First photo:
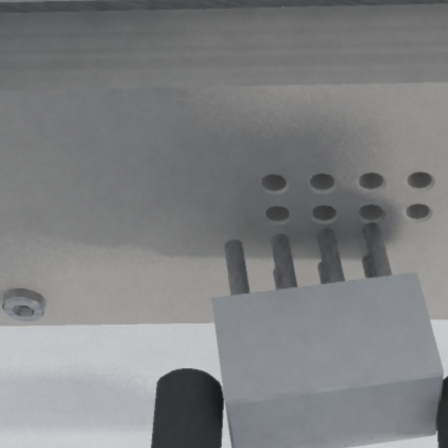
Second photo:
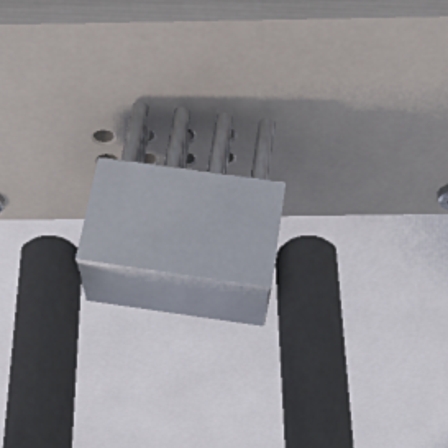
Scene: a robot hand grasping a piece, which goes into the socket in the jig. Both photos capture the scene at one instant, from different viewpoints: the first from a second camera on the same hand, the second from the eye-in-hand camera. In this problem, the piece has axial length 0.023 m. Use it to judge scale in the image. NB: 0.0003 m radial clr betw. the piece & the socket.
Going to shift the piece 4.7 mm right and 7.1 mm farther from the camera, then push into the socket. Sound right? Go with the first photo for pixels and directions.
No. That move goes the wrong way. Swing the piece's back end 9° left and 5° farther from the camera, pivoting on its leading end. Shift the piece 4.7 mm right and 7.1 mm closer to the camera. Then slide it straight in.
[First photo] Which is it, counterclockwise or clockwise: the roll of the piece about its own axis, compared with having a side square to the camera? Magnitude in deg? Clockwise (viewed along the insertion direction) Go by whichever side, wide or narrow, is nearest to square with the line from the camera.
6° clockwise
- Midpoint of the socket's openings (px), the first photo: (347, 199)
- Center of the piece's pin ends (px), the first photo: (303, 253)
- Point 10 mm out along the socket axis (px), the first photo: (347, 275)
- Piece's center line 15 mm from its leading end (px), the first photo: (324, 359)
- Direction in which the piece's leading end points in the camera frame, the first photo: [-0.16, -0.81, 0.57]
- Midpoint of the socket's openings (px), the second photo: (164, 148)
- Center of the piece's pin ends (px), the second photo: (203, 126)
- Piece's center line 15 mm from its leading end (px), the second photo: (184, 235)
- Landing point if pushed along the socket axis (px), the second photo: (203, 114)
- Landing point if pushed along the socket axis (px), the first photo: (303, 240)
